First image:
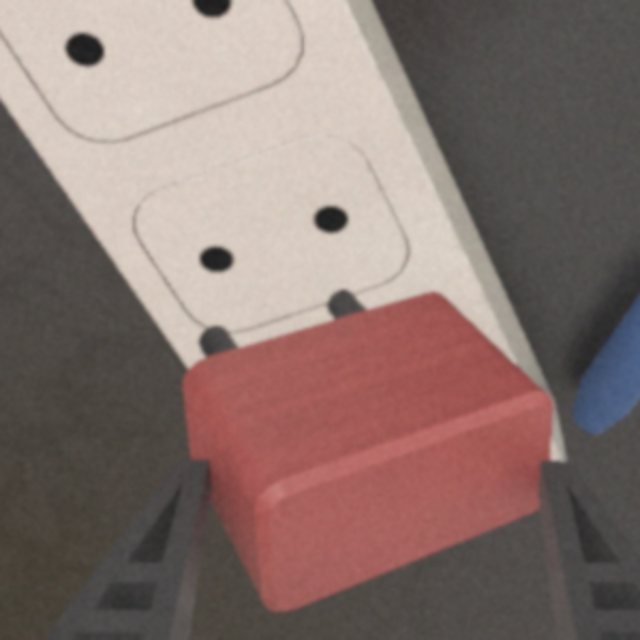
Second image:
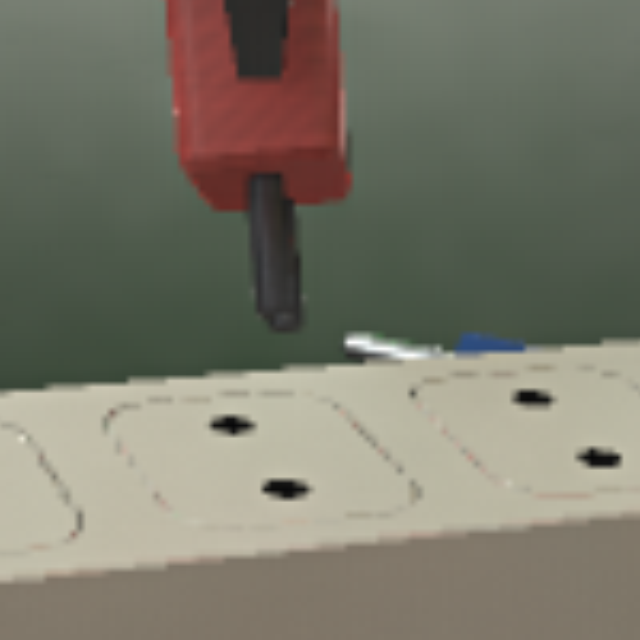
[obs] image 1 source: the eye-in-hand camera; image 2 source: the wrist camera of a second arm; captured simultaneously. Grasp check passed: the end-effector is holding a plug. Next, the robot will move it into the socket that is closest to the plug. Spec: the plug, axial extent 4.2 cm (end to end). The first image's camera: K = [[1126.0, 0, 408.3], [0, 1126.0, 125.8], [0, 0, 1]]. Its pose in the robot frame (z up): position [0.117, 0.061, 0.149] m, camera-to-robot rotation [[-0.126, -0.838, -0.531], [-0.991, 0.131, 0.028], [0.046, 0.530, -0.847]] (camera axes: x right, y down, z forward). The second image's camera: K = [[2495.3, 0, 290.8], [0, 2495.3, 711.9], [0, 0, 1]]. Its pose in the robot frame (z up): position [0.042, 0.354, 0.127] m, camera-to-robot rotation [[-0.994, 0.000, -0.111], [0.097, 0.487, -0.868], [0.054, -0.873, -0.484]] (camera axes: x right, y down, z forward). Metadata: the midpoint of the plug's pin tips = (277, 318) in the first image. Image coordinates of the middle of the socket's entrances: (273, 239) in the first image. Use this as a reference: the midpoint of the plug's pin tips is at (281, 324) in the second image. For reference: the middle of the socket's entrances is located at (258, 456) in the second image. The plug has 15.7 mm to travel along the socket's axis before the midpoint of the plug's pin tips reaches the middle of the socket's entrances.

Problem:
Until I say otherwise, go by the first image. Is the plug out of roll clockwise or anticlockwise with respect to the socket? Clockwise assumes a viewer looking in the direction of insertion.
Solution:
clockwise
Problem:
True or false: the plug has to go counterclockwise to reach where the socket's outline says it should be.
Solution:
True.
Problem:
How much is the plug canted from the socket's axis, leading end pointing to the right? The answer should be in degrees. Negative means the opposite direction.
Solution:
-24
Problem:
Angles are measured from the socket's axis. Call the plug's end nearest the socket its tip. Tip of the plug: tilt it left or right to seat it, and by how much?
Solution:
Right by 24°
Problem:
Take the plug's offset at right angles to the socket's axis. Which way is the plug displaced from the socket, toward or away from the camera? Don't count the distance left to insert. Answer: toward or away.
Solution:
away
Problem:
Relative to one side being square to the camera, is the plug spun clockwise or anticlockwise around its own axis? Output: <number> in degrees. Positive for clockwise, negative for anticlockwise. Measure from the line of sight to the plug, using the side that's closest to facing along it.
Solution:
27
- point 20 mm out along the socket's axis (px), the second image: (266, 291)
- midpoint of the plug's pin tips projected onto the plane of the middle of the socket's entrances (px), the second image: (274, 452)
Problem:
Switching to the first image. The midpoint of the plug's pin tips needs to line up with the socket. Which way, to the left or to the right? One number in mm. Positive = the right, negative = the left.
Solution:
-1.6
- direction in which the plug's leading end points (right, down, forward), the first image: [-0.46, -0.34, 0.82]
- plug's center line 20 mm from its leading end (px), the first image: (335, 395)
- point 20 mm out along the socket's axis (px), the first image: (265, 330)
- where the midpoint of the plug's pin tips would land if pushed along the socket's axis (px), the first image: (282, 249)
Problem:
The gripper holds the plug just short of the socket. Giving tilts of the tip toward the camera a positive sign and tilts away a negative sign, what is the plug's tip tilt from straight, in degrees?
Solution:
-12°
